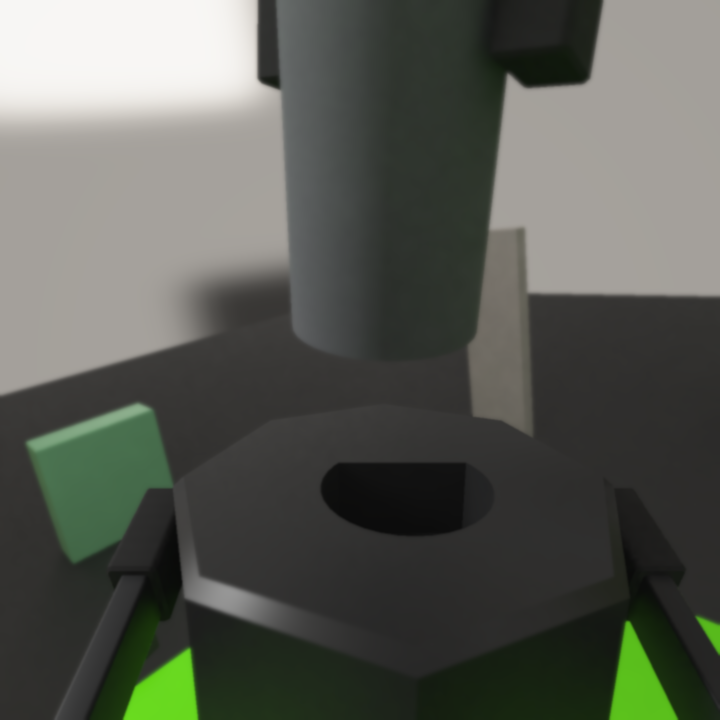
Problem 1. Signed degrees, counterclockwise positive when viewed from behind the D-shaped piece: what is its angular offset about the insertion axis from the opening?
+35

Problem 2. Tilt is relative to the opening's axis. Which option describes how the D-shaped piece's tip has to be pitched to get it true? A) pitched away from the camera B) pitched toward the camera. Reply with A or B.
B

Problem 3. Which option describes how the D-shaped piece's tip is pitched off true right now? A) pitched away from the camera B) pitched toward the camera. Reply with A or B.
A

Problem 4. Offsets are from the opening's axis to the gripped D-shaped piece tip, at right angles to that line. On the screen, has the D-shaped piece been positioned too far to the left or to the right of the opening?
It has been positioned too far to the left.

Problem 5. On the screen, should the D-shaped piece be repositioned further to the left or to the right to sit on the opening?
It should be repositioned further to the right.

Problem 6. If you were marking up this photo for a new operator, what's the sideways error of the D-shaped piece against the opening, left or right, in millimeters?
Left, 4.0 mm

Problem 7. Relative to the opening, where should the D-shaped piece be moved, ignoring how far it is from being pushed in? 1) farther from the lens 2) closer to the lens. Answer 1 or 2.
2

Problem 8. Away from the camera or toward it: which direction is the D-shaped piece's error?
Away from the camera.

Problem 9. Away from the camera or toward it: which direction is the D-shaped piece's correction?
Toward the camera.
